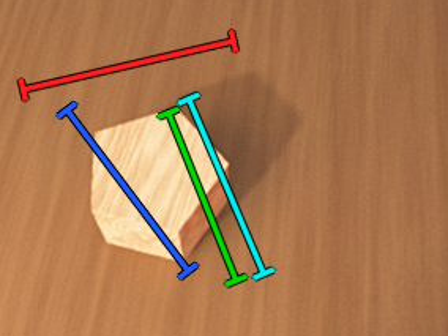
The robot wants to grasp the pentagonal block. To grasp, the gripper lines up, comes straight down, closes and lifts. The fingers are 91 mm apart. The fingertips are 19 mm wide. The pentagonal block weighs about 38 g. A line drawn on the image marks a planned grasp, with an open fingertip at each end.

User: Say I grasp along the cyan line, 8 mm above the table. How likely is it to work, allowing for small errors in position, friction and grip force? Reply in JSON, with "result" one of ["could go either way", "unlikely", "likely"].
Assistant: {"result": "unlikely"}
